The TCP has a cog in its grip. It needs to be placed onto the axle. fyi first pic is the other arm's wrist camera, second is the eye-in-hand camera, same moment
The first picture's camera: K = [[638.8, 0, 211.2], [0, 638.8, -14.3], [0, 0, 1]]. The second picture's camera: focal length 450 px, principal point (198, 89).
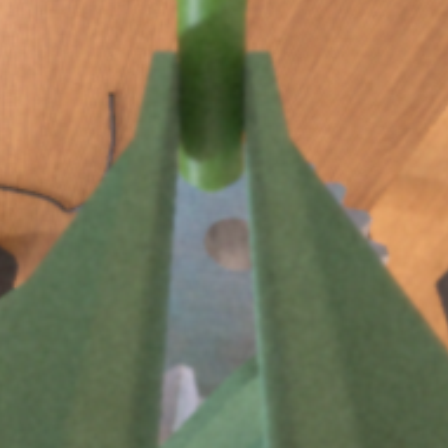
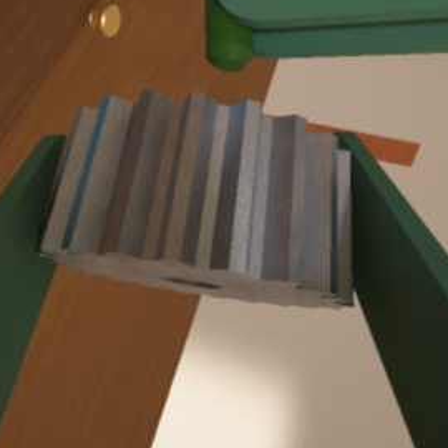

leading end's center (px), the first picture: (236, 243)
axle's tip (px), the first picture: (211, 181)
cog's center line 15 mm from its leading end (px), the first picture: (224, 312)
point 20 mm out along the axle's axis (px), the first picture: (211, 303)
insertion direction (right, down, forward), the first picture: [0.00, -0.94, -0.33]
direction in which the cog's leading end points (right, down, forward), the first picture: [0.10, -0.89, -0.45]
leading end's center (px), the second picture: (208, 156)
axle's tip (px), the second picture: (230, 66)
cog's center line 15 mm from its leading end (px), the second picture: (194, 253)
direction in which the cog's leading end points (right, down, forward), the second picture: [0.15, -0.87, 0.47]
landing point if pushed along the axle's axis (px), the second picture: (207, 78)
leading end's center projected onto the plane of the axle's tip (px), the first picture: (237, 158)
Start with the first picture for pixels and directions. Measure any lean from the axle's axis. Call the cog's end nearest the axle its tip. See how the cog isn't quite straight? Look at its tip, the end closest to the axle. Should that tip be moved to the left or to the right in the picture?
Left
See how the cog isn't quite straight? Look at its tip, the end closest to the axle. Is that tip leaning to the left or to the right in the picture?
Right
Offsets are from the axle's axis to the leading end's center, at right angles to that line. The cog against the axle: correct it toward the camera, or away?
toward the camera
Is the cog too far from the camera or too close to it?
Too far from the camera, by 4.9 mm.
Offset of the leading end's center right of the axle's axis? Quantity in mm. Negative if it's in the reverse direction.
3.3
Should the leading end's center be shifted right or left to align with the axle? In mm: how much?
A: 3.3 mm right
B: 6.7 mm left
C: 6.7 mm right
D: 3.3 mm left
D
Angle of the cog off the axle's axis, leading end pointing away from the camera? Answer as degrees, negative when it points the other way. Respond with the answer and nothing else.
-8
